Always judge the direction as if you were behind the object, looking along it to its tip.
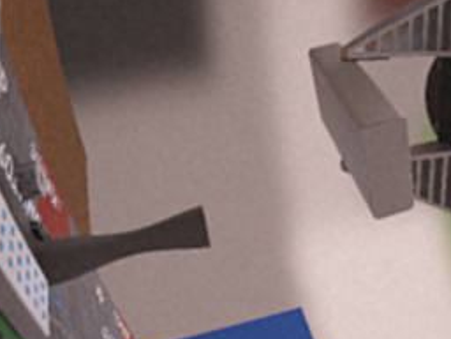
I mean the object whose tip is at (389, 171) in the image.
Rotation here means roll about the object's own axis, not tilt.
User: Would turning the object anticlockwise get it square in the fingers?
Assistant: Yes
